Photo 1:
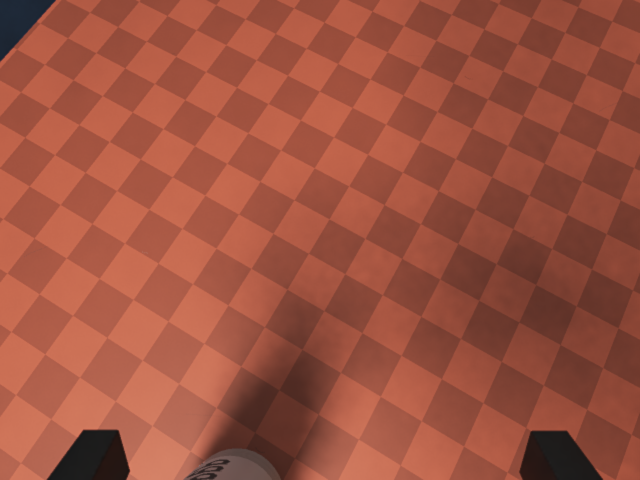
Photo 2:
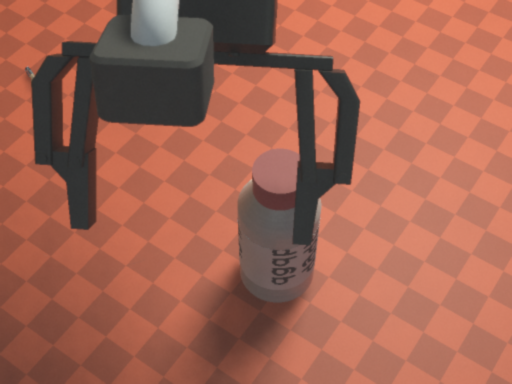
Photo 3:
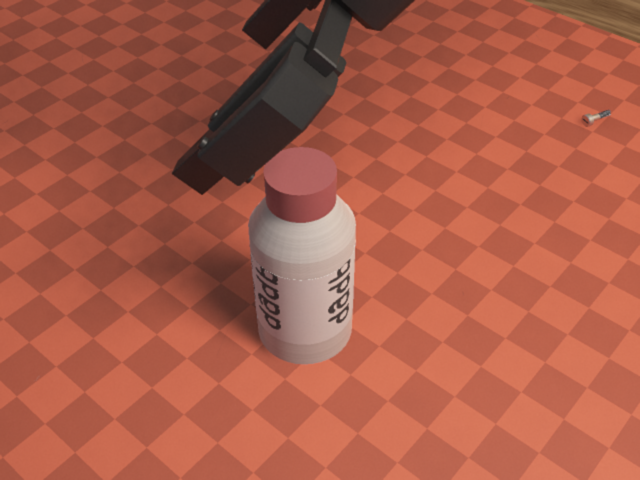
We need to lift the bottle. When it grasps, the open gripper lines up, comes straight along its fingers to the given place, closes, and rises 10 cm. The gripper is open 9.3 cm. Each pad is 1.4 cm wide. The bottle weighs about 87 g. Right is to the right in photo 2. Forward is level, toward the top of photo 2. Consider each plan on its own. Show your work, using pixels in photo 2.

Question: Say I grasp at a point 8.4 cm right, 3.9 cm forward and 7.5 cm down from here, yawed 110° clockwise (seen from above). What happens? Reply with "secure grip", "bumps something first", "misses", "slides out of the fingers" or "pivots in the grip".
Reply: Open fingertips: (321, 313) and (378, 187)
Their height above the table: 2.2 cm
Way in: clear.
Between the pads: nothing. They close 1.4 cm to the side of it.
Answer: misses

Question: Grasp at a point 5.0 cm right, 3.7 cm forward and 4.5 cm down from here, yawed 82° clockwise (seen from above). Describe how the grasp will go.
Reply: Open fingertips: (286, 153) and (301, 297)
Their height above the table: 5.2 cm
Way in: clear.
The fingers overlap it by 2.3 cm from their tips.
Width at the pads: 4.3 cm
Once gripped, the pads press on it about 5° from head-on.
Weight: about 87 g
Center of mass: (278, 230)
The pads can hold that.
Answer: It's held firmly, and lifts cleanly.
